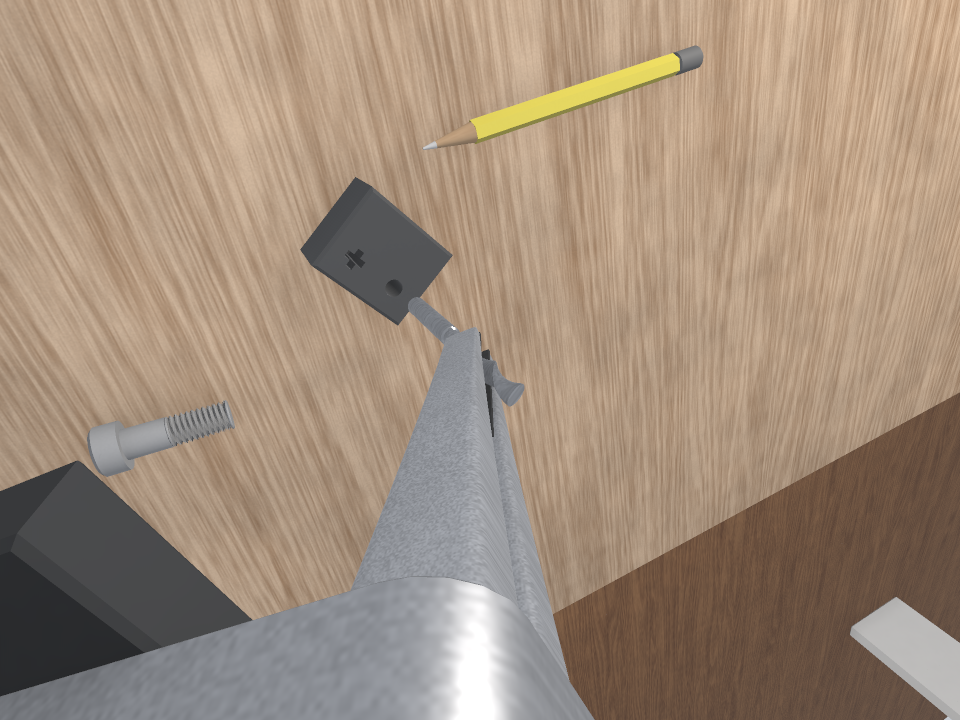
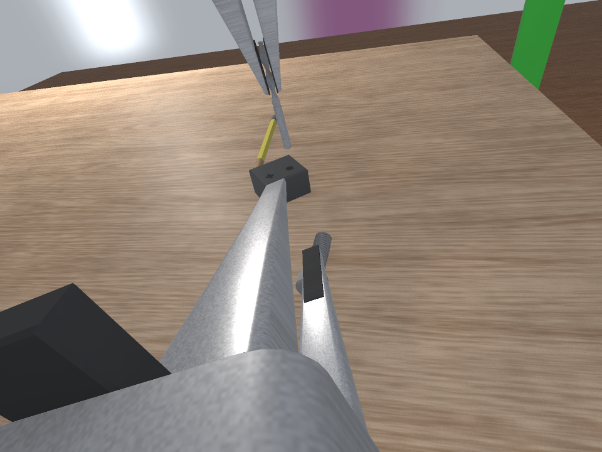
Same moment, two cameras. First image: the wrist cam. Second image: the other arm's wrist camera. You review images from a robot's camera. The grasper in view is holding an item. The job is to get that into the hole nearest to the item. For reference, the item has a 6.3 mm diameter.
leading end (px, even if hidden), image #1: (415, 305)
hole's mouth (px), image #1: (393, 288)
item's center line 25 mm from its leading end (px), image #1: (439, 326)
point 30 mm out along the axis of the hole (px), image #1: (421, 315)
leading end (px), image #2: (288, 147)
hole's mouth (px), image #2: (289, 168)
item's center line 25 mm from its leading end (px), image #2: (280, 118)
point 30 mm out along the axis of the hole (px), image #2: (283, 135)
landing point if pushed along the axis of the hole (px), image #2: (291, 166)
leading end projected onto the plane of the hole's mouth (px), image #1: (400, 290)
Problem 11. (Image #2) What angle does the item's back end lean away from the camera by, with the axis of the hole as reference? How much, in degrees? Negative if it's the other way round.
0
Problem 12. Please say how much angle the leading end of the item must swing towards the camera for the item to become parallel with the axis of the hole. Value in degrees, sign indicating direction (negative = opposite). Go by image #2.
0
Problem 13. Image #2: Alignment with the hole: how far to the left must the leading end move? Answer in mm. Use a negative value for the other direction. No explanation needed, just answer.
1.9
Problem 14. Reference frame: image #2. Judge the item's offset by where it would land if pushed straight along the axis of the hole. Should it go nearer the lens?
Yes
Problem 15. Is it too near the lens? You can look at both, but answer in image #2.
No
